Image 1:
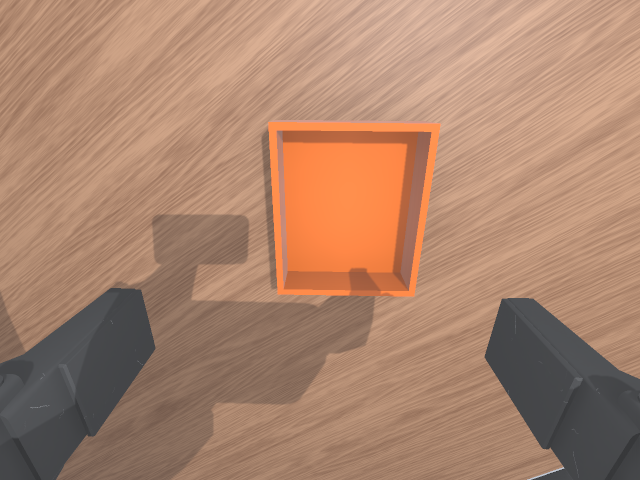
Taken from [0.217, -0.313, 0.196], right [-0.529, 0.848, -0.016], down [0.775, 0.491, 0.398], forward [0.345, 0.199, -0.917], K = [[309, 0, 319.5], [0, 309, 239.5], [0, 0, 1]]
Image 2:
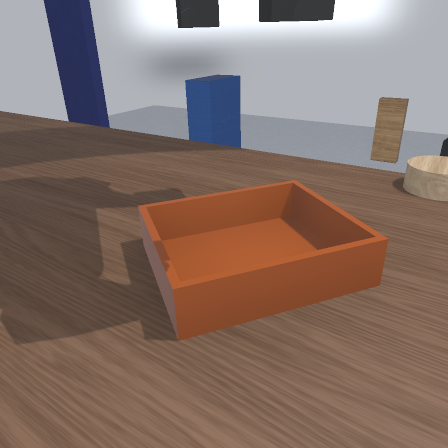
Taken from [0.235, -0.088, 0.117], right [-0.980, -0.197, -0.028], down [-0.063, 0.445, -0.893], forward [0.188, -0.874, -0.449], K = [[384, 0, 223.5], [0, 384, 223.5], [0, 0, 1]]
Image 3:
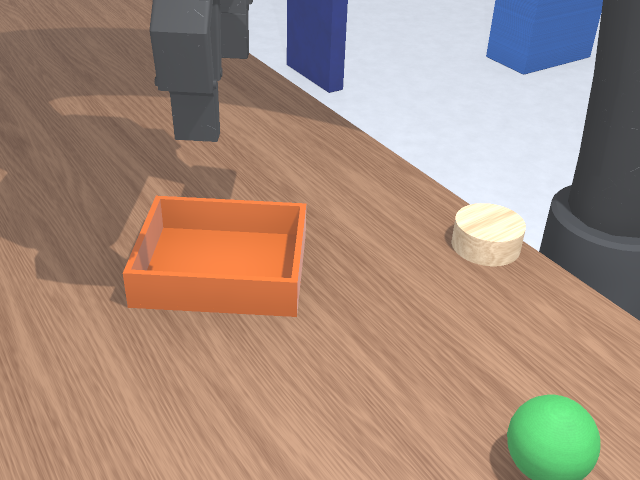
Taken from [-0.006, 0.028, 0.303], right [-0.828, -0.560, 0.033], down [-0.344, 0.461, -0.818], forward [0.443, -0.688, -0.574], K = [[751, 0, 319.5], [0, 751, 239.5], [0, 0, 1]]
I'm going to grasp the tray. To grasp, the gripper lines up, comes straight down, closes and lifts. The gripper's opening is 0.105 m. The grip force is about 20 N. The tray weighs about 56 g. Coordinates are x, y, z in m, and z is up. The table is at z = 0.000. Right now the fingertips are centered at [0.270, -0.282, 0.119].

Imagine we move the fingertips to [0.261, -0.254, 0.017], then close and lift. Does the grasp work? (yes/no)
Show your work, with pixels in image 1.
Open fingertips: [283, 224] and [453, 228]
Their height above the table: 0.017 m
Way in: a finger hits the tray at [281, 246].
Answer: no

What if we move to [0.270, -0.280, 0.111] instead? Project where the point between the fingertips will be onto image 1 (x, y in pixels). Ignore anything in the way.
[324, 310]

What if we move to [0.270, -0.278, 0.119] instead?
[330, 329]

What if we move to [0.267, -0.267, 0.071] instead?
[352, 266]

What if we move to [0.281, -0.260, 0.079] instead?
[349, 303]
